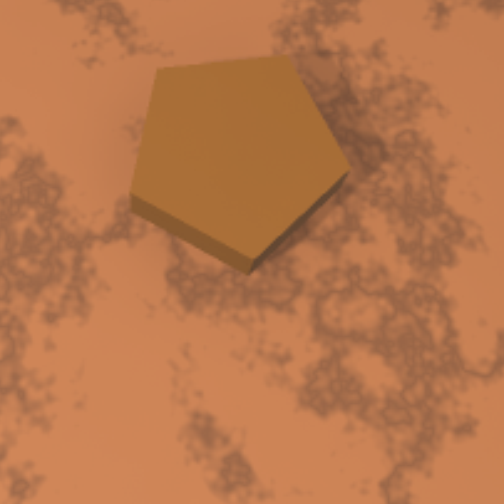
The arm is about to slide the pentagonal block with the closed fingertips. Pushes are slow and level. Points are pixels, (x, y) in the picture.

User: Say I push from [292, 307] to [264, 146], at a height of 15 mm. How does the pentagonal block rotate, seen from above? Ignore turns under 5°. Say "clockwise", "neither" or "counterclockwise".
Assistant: counterclockwise
